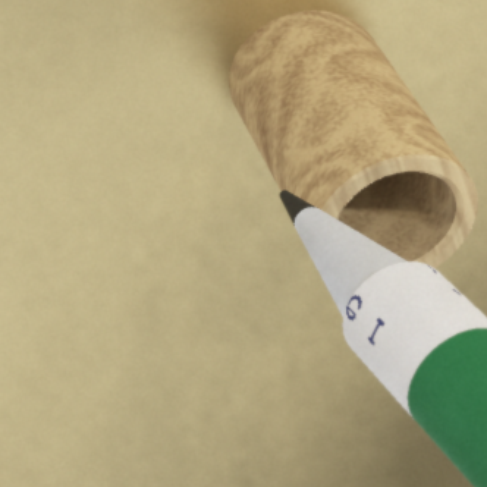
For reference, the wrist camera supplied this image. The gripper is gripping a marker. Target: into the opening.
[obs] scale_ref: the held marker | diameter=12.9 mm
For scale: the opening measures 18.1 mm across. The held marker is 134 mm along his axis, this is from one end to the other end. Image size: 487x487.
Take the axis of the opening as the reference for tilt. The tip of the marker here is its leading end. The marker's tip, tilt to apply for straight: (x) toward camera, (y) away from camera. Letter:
x

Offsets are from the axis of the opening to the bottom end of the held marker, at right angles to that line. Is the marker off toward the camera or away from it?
toward

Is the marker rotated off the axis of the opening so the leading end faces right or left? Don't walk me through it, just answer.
left
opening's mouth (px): (400, 225)
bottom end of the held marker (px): (284, 194)
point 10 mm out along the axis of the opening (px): (427, 268)
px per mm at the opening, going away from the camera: 4.9
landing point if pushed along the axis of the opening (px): (279, 186)
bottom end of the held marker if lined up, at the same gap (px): (404, 232)
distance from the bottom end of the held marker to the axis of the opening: 20 mm
